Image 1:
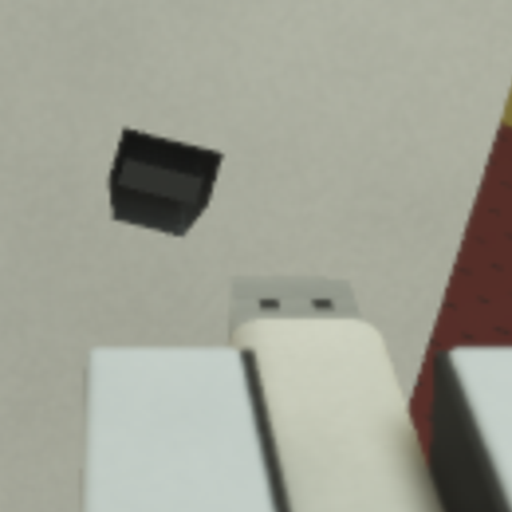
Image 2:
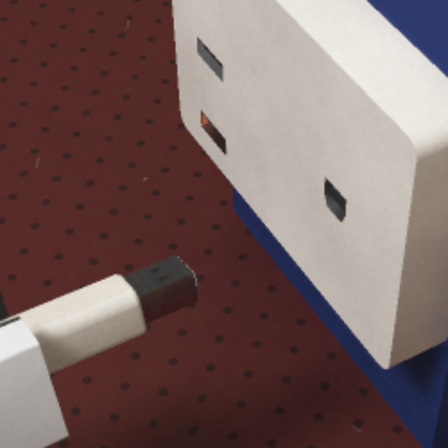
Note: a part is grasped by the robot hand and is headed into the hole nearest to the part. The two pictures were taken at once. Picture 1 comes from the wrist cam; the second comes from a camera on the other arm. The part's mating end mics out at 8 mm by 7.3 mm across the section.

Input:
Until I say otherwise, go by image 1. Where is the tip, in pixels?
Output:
x=287, y=328

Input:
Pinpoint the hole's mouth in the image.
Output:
x=160, y=184

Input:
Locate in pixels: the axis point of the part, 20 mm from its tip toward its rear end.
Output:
x=315, y=434

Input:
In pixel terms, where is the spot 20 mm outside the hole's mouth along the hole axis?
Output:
x=174, y=262

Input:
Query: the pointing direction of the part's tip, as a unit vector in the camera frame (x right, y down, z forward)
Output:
[-0.01, -0.29, 0.96]

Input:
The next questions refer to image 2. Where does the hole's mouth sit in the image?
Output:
x=334, y=201

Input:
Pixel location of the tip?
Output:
x=189, y=279

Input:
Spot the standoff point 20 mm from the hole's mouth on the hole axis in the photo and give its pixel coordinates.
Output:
x=251, y=236

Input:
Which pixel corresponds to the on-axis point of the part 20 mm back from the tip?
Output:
x=93, y=319

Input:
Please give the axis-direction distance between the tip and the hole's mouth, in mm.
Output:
37.2

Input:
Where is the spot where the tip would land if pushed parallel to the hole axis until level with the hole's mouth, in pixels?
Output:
x=351, y=211

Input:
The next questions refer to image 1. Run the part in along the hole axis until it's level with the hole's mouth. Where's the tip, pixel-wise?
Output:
x=245, y=174

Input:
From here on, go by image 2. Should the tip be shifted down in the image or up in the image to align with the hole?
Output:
Up

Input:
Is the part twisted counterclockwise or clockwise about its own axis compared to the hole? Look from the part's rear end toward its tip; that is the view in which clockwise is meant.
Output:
Counterclockwise

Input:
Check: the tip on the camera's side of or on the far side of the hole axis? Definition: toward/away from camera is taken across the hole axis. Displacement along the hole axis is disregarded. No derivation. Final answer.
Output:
Camera's side

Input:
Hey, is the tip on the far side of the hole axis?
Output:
No

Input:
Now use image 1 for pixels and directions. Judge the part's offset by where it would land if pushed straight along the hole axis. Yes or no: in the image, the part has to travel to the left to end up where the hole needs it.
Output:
Yes

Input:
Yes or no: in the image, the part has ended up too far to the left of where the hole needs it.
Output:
No
